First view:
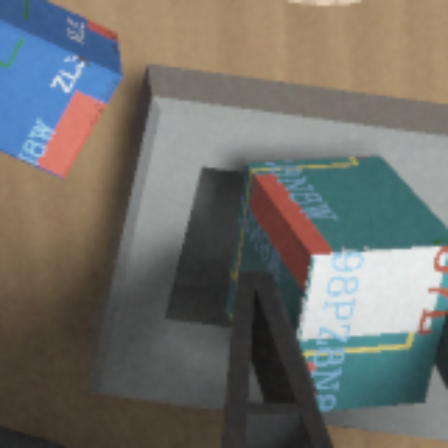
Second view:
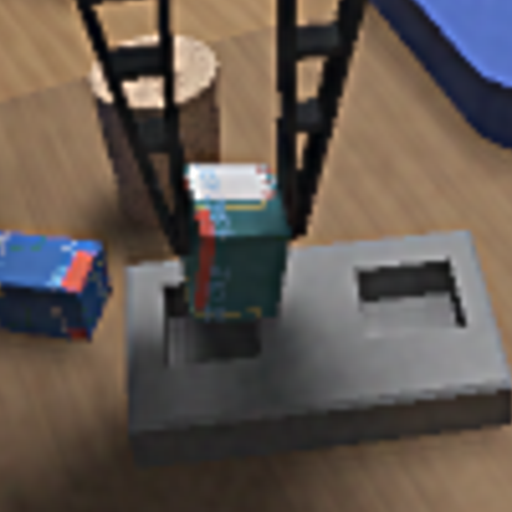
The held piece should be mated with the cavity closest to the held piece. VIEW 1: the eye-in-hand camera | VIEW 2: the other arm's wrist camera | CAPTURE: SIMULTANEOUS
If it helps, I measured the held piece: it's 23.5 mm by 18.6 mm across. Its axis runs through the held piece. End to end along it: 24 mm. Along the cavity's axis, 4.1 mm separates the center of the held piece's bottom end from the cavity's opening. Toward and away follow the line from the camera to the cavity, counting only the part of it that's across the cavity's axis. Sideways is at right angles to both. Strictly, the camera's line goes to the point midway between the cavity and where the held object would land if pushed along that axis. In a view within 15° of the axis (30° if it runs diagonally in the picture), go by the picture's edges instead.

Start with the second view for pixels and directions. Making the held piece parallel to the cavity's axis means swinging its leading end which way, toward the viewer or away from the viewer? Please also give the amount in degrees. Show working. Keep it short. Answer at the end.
Leading end at x=226, y=283
20 mm back along its center line: x=235, y=213
If it were straight, that would be at x=216, y=214
The difference has a component of 0.1 px away from the viewer
At about 3.06 px/mm, that's 0.1 / 3.06 = 0.0 mm
Its back end leans asin(0.0 / 20) = 0° that way
Answer: 0 degrees
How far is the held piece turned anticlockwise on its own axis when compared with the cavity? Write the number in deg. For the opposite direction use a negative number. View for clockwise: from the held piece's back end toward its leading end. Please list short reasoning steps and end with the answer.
Across its leading end, its midline runs from x=184, y=284 to x=267, y=282
Matched to the cavity, that would run from x=183, y=281 to x=267, y=285
So it's rolled about 6° anticlockwise
Answer: +6
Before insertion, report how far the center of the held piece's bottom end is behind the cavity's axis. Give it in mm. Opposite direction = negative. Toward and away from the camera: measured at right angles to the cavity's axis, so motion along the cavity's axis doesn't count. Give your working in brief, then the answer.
The second view: leading end at x=226, y=283, cavity at x=210, y=319
The first view: leading end at x=300, y=234, cavity at x=254, y=255
Let g be the gap along the axis, d the offset away from the second view's camera, and s the offset to the right in the second view
s ≈ 4.6 mm
In the second view it looks 7.3 mm out along the axis: 0.72 g + 0.7 d - 0.01 s = 7.3
In the first view it looks -1.3 mm out along the axis: 0.53 g - 0.78 d + 0.33 s = -1.3
Solving: g = 4.0 mm, d = 6.4 mm
Answer: +6.4
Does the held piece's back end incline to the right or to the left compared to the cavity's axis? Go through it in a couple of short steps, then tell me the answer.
Leading end at x=226, y=283
20 mm back along its center line: x=235, y=213
If it were straight, that would be at x=216, y=214
The difference has a component of 19.0 px to the right
At about 4.74 px/mm, that's 19.0 / 4.74 = 4.0 mm
Its back end leans asin(4.0 / 20) = 12° that way, so its leading end points to the left
Answer: Right
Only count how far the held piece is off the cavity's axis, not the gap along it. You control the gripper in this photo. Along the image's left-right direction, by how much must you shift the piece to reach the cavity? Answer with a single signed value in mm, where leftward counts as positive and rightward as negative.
+4.6 mm
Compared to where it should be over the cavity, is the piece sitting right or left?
right
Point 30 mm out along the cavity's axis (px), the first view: x=287, y=381
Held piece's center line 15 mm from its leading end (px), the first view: x=343, y=294
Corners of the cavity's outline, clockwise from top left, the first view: x=201, y=166, x=350, y=186, x=303, y=338, x=164, y=319
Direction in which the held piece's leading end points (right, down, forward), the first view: [-0.13, -0.50, 0.85]
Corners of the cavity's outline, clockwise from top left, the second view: x=162, y=284, x=253, y=275, x=261, y=356, x=164, y=366
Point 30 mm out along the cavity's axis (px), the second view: x=194, y=214
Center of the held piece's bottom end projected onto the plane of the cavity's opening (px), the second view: x=227, y=296
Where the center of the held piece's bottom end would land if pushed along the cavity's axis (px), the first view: x=295, y=219
